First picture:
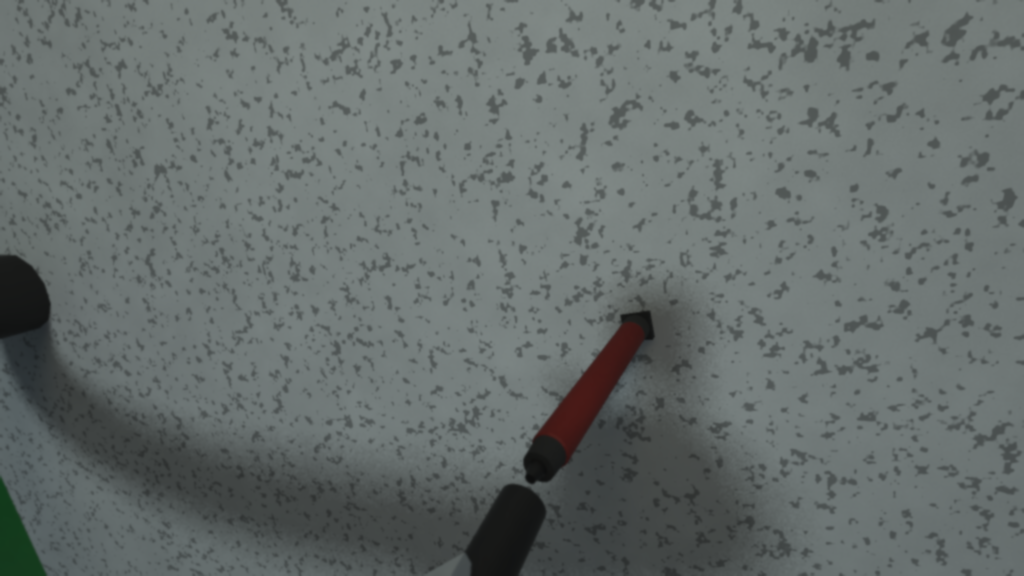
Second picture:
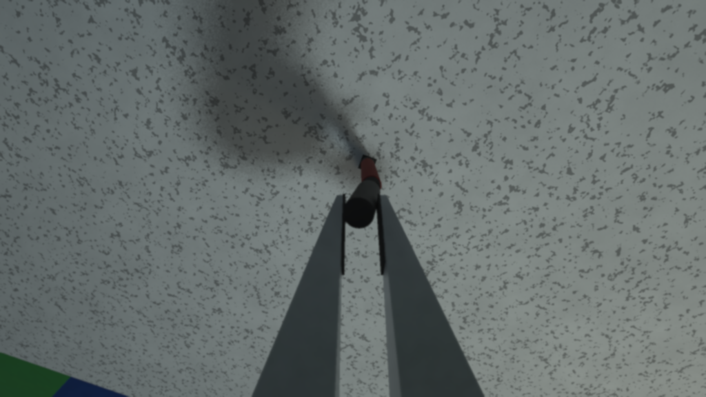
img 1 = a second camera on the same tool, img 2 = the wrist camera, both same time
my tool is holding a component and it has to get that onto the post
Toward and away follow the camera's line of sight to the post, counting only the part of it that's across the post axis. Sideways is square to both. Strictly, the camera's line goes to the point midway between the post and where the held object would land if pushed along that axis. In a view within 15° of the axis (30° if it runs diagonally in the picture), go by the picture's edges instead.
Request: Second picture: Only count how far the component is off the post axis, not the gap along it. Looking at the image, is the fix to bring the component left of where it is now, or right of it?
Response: The fix is to bring it right.

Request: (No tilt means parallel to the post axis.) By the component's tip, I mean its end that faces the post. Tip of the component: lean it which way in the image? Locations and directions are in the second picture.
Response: Left

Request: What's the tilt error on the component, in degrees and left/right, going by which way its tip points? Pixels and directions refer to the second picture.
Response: 6.8° right

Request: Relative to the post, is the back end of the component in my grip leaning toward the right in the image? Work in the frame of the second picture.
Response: No
